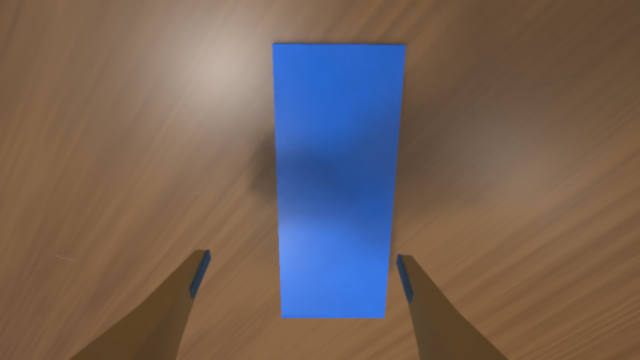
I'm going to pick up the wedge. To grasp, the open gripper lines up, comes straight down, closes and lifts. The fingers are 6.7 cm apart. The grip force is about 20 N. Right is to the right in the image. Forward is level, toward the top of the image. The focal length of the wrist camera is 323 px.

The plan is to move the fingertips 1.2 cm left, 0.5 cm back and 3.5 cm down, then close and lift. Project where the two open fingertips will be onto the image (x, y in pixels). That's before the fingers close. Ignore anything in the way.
(208, 209) and (354, 213)

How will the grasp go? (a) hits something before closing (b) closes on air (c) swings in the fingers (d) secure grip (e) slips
a

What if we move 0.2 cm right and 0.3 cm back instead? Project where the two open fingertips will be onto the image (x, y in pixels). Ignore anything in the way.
(216, 259) and (400, 264)

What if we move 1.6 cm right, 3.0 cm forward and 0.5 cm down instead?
(248, 173) and (451, 179)
